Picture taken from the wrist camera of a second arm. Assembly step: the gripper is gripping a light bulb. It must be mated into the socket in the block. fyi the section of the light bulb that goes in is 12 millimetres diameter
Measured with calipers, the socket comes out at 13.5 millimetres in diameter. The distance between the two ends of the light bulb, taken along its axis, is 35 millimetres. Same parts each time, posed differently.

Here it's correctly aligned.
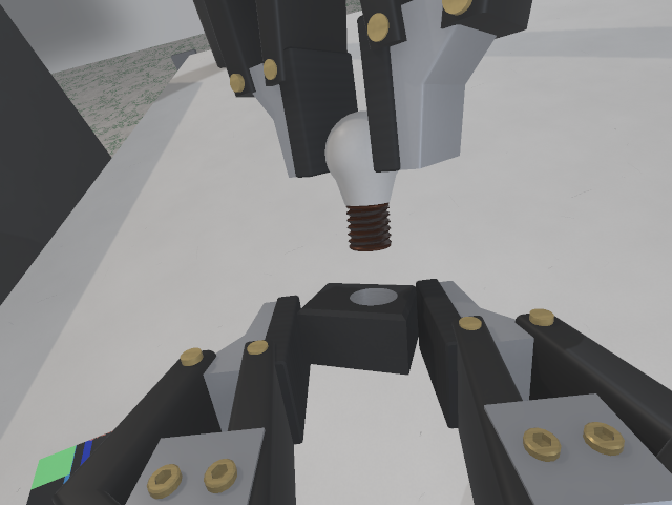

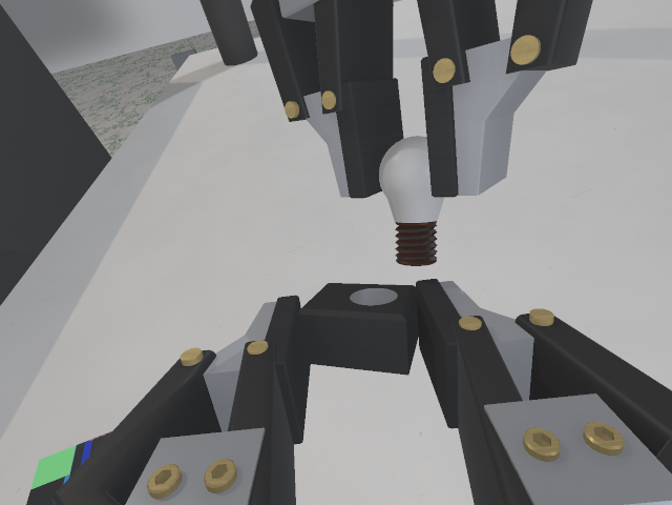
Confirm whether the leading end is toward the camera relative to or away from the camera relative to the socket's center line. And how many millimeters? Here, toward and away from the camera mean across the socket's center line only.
Away, 6.5 mm
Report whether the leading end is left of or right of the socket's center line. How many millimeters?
Right, 12.6 mm
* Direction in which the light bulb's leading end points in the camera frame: [0.05, 0.98, 0.19]

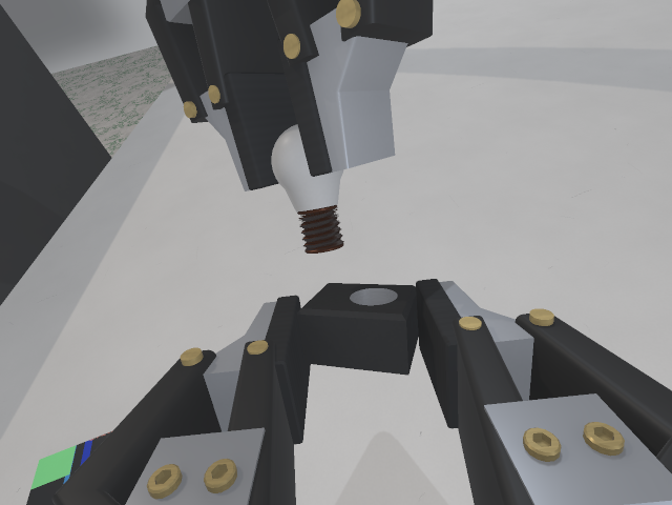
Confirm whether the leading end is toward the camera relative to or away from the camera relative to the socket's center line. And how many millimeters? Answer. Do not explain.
Away, 4.7 mm
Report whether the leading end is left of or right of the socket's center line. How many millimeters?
Left, 12.8 mm
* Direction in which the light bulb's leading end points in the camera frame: [0.18, 0.97, 0.18]

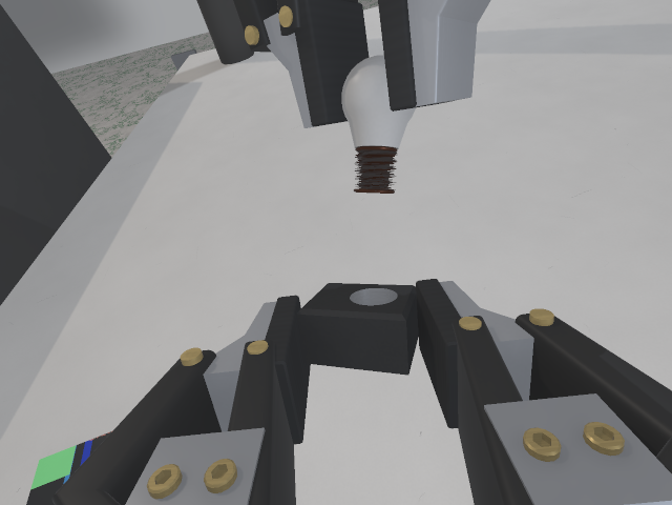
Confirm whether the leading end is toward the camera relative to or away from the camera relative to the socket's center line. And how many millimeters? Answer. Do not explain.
Away, 5.5 mm
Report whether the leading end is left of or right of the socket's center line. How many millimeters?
Right, 2.0 mm
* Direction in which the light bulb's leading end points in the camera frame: [-0.04, 0.98, 0.18]
